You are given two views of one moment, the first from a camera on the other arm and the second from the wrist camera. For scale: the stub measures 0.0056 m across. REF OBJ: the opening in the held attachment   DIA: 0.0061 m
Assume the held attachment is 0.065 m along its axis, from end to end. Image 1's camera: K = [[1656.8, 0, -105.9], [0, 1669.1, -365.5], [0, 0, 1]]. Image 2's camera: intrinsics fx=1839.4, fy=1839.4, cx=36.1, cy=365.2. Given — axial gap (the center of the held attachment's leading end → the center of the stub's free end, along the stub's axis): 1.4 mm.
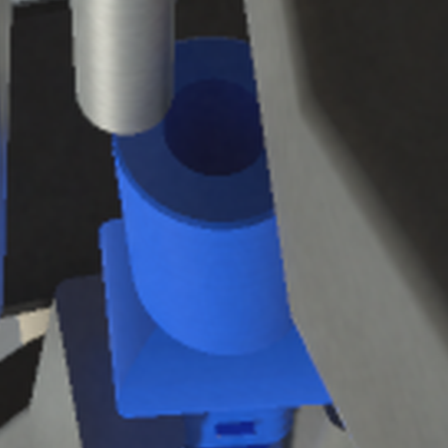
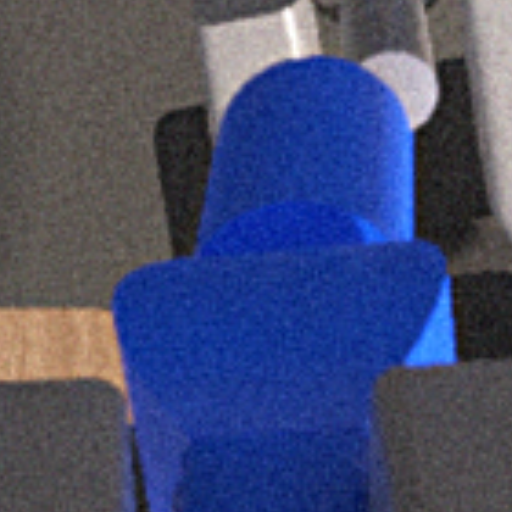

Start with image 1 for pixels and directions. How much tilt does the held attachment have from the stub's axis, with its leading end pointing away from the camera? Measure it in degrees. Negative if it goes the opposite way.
-1
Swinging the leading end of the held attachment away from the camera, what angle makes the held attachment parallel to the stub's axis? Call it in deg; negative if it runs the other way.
1
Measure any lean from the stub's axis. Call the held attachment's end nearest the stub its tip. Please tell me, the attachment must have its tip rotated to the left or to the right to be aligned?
To the right.
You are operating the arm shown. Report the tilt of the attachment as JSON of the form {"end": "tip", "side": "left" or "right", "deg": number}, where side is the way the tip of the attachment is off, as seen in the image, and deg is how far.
{"end": "tip", "side": "left", "deg": 3}
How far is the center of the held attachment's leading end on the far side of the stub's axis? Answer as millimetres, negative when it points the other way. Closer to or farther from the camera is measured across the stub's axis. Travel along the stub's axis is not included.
-1
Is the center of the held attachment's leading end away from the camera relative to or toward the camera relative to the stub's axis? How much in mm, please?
Toward, 1 mm
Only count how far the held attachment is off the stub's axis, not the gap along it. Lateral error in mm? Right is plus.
5 mm
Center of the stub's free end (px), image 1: [124, 89]
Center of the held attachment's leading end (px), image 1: [215, 126]
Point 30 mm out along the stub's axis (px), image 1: [127, 296]
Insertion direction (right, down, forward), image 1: [-0.11, -0.69, -0.72]
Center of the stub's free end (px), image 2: [391, 94]
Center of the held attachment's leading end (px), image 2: [314, 142]
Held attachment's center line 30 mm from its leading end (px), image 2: [287, 411]
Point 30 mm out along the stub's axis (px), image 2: [421, 352]
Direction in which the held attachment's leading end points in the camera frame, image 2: [0.17, -0.54, 0.82]
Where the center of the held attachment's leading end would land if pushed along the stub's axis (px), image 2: [313, 132]
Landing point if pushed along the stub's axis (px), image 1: [215, 114]
